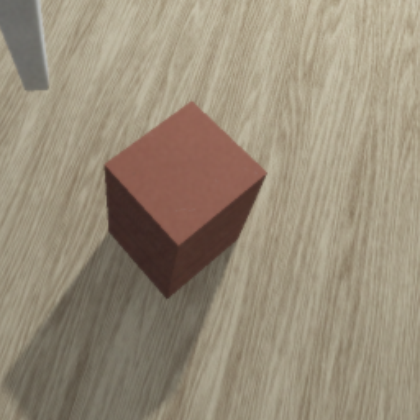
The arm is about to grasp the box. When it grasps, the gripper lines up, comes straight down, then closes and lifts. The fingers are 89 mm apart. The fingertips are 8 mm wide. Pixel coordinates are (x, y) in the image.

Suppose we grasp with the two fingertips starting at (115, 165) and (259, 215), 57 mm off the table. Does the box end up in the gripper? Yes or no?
Yes
